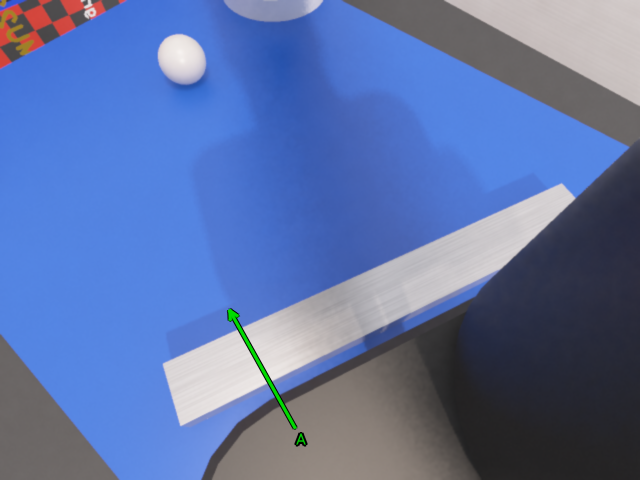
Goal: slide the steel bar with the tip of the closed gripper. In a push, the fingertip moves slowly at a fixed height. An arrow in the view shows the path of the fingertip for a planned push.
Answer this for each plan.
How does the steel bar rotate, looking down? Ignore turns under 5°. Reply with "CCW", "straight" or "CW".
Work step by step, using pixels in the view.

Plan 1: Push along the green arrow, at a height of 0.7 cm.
Center of mass: (398, 290)
Path: (294, 427) to (229, 310)
Looking along the push, its line passes 7.8 cm left of the center of mass.
Pushing on the left turns it clockwise.
Answer: CW
